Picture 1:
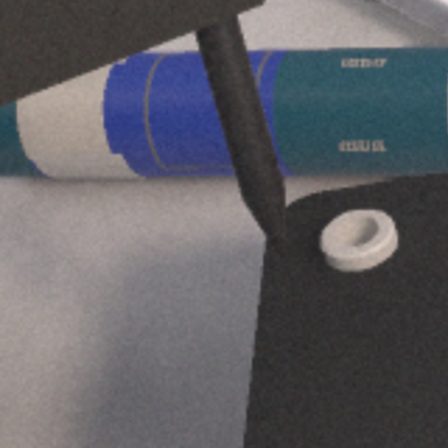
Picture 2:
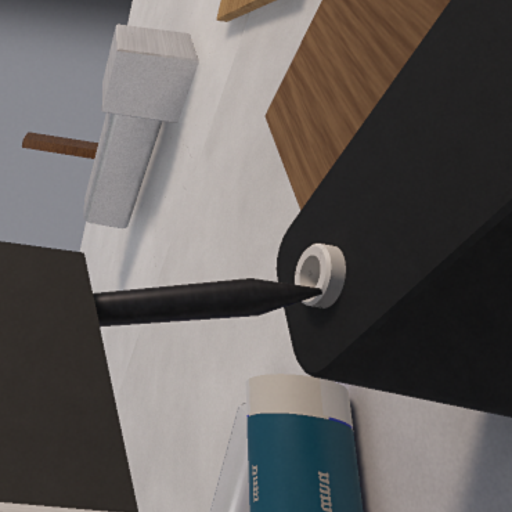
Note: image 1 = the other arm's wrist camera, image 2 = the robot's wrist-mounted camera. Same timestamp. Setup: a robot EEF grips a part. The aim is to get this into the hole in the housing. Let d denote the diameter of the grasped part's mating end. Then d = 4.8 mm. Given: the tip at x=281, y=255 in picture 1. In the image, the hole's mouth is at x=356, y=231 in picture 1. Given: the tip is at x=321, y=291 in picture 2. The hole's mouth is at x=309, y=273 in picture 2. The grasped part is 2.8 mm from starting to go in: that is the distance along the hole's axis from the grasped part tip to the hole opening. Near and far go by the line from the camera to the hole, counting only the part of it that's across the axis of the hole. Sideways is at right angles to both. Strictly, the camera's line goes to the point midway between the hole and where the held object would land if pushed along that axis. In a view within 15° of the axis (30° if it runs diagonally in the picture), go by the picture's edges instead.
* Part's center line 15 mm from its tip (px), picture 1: x=245, y=127
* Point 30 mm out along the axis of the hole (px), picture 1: x=286, y=15
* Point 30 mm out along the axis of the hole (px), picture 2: x=91, y=234
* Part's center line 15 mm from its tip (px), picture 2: x=189, y=302
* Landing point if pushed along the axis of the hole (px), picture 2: x=345, y=295
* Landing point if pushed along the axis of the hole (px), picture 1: x=288, y=273
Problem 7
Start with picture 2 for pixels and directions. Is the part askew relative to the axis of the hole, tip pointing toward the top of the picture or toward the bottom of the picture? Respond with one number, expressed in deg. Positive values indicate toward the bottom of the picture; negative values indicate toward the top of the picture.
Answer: -18
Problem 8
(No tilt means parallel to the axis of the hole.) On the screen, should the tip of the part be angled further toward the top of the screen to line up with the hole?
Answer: No
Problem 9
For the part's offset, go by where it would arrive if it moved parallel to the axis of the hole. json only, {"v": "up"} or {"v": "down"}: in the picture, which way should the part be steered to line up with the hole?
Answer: {"v": "up"}
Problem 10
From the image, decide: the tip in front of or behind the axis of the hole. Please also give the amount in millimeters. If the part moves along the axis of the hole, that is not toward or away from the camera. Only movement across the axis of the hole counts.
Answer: In front, 9.2 mm
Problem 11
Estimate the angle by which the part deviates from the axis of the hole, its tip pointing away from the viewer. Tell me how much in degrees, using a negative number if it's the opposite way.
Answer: -17
